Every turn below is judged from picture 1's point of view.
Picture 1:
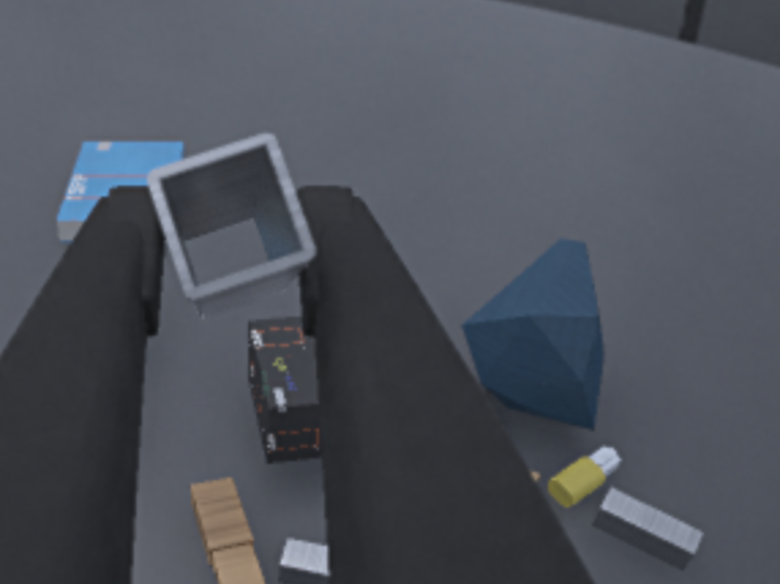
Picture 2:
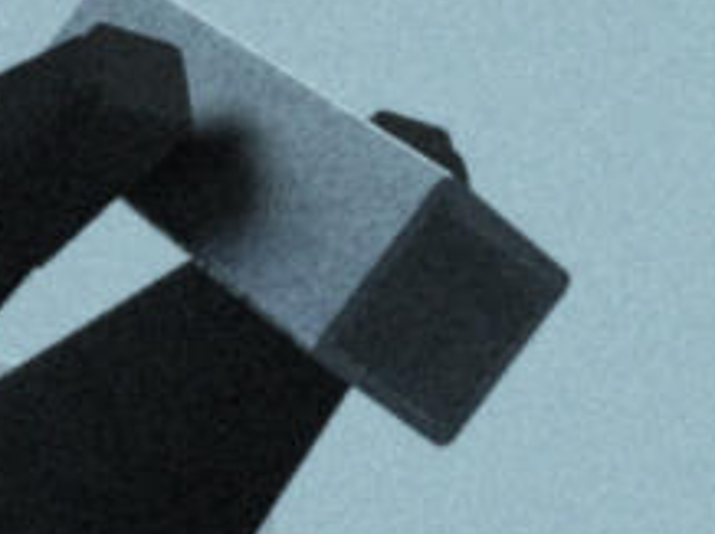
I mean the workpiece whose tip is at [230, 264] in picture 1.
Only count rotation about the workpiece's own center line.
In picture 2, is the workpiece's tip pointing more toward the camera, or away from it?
Toward
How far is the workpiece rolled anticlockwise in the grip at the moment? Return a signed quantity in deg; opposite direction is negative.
+19
